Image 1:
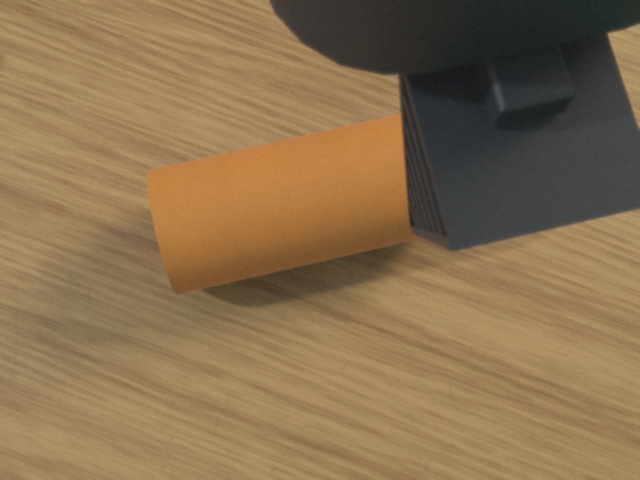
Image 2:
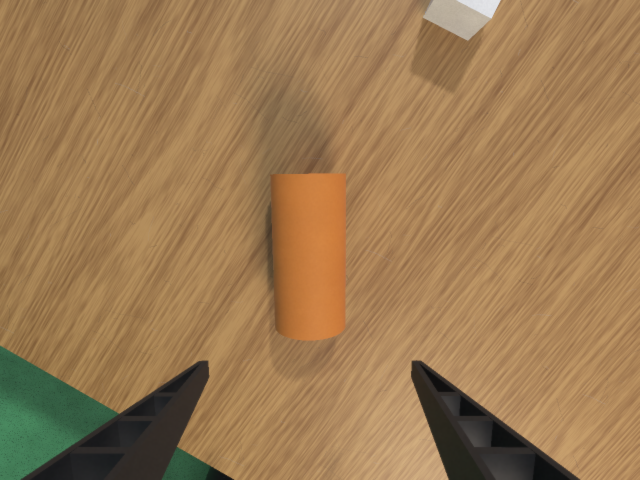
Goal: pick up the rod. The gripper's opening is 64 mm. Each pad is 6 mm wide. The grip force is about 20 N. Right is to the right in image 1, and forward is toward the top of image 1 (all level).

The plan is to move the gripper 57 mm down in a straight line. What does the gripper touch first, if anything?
Nothing
